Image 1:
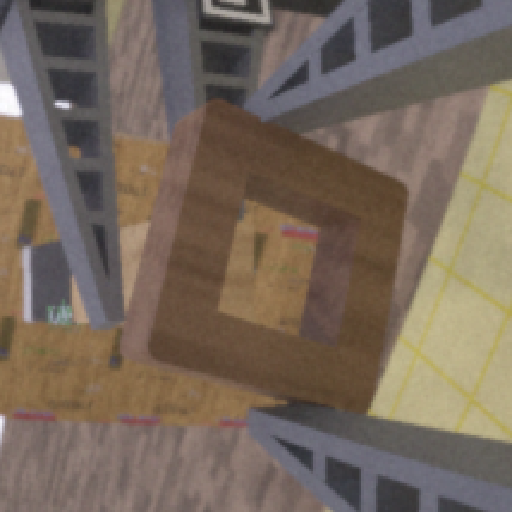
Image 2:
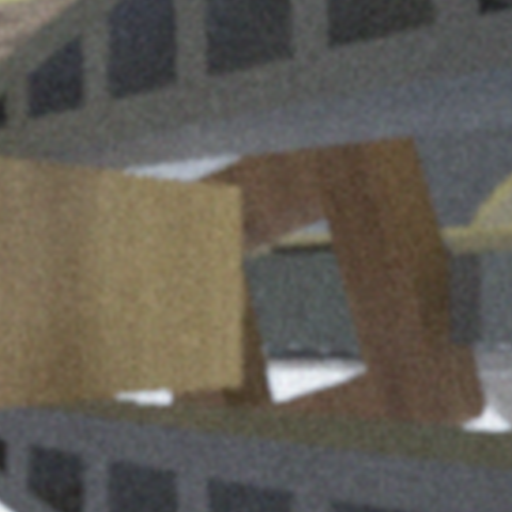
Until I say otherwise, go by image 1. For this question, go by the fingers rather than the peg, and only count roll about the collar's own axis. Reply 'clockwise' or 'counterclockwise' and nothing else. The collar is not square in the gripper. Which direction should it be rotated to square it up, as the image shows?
counterclockwise

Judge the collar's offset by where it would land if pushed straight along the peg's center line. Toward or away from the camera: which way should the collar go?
Away from the camera

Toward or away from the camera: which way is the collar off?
Toward the camera

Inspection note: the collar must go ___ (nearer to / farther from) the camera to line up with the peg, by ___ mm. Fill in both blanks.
Farther from, 2.0 mm

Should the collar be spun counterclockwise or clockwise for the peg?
Counterclockwise

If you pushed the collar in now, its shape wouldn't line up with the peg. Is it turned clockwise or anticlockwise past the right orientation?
It's turned clockwise past it.

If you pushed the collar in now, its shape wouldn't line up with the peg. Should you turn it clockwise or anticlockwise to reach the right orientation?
Turn it anticlockwise.

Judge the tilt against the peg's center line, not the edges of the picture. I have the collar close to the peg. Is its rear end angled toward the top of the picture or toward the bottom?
Top

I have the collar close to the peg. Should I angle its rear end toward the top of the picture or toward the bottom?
Bottom

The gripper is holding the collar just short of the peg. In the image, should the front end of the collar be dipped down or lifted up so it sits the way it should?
up
